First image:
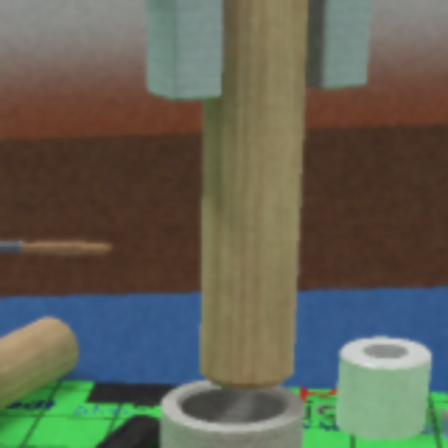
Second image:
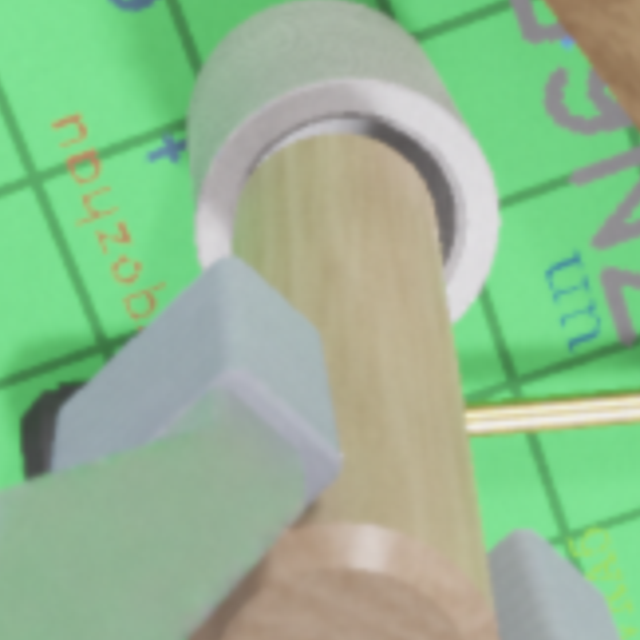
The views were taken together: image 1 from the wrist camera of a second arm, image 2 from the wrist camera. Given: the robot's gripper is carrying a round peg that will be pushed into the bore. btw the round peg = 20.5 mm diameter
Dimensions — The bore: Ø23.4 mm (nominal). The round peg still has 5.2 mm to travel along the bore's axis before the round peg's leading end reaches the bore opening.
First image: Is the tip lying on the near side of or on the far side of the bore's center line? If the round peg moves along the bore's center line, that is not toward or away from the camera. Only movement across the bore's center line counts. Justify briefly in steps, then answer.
The first image: tip at (246, 379), bore at (232, 402)
The second image: tip at (334, 222), bore at (347, 228)
Let g be the gap along the axis, d the offset away from the first image's camera, and s the offset to the right in the first image
s ≈ 3.0 mm
In the first image it looks 5.1 mm out along the axis: 0.93 g + 0.37 d = 5.1
In the second image it looks -1.1 mm across the axis (right is positive): -0.99 d - 0.11 s = -1.1
Solving: g = 5.2 mm, d = 0.8 mm
So: Far side
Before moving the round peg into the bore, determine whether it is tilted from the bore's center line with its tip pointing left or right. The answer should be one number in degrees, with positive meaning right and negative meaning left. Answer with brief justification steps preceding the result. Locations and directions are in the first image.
Tip at (246, 379)
50 mm back along its center line: (252, 146)
If it were straight, that would be at (253, 149)
The difference has a component of 0.6 px left
At about 4.92 px/mm, that's 0.6 / 4.92 = 0.1 mm
Its tail end leans asin(0.1 / 50) = 0° that way
So: 0
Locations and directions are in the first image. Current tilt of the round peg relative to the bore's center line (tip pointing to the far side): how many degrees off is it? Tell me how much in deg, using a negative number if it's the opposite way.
-5
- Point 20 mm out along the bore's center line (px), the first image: (234, 317)
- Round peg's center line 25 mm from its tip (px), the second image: (336, 320)
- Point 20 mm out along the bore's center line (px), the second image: (368, 295)
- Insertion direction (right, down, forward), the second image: [-0.02, -0.35, 0.94]
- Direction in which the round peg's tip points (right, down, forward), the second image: [0.06, -0.39, 0.92]
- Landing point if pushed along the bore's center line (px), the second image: (329, 207)
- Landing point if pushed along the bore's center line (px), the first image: (245, 401)
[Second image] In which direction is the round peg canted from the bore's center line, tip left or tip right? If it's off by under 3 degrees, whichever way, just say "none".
Right
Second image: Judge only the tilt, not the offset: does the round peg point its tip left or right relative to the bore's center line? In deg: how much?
5 degrees right
